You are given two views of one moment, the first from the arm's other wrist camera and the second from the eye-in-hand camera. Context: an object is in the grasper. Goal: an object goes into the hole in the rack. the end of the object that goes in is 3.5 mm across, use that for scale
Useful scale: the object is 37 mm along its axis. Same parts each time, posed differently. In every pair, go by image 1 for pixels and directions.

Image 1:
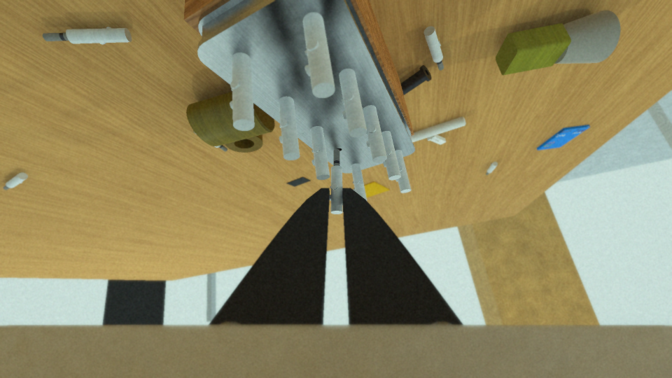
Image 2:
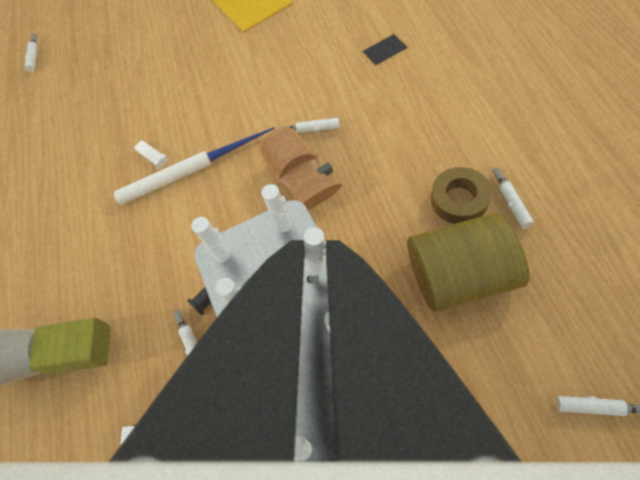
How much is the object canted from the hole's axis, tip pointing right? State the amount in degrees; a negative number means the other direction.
7.9
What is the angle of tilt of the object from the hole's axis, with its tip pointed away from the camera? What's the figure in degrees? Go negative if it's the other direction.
1.4
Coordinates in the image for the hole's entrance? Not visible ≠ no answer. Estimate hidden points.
(338, 149)

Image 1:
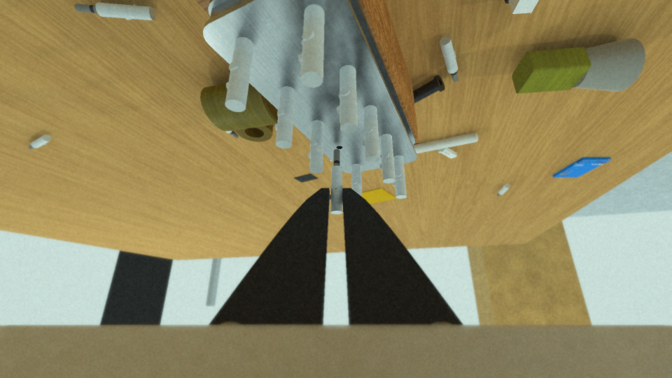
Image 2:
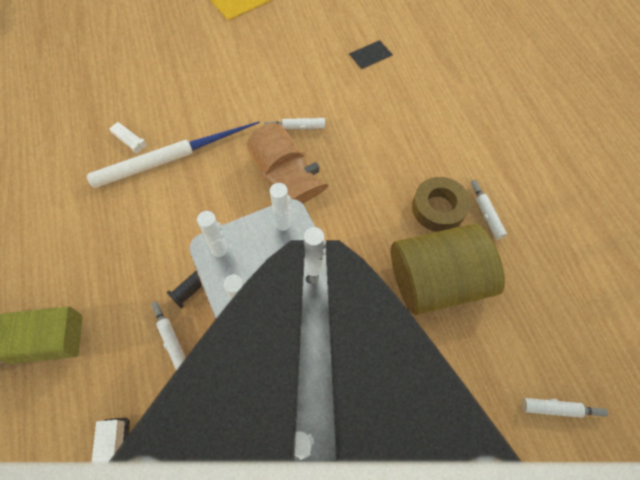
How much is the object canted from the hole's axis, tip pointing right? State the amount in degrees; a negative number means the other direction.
0.0
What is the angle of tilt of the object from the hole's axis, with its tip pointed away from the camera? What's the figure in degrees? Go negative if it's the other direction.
0.0
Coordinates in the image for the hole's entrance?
(339, 147)

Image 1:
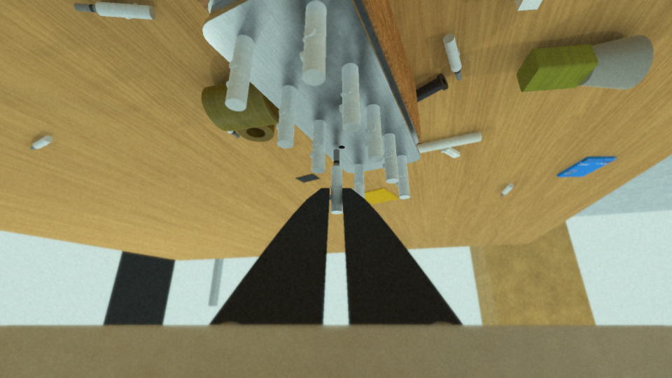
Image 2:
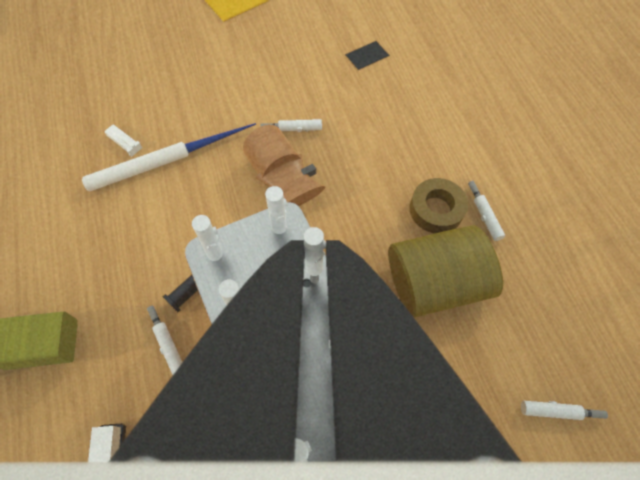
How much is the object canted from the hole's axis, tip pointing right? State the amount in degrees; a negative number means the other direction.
-0.4
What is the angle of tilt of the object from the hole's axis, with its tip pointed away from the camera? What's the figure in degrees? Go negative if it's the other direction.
0.0
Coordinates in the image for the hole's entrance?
(341, 147)

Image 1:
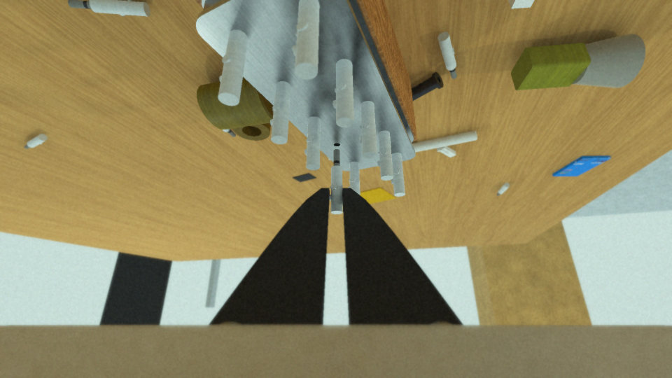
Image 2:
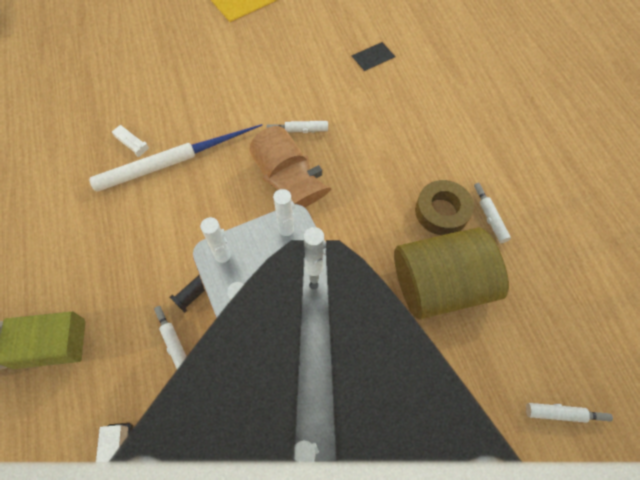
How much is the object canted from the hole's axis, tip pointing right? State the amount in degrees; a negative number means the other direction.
0.2
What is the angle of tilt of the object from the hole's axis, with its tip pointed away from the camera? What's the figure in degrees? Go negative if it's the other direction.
-0.2
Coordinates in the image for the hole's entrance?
(336, 144)

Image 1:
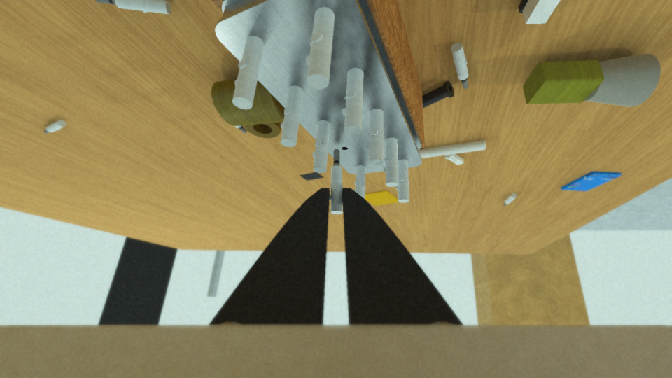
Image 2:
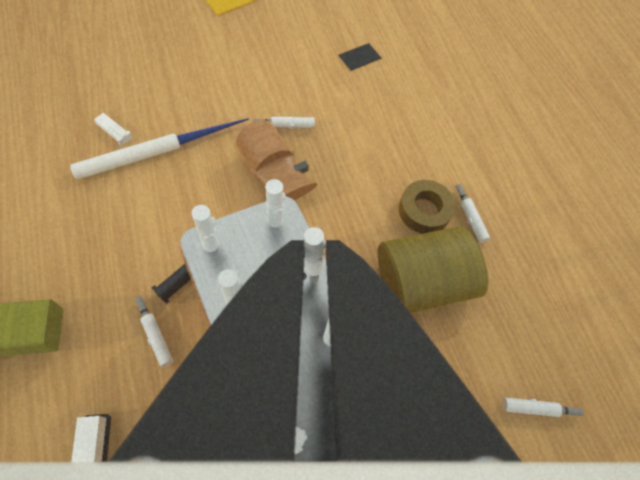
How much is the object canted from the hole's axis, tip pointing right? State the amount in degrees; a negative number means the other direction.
-3.5
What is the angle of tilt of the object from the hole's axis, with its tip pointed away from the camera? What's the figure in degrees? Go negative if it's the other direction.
0.2
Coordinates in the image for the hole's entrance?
(344, 148)
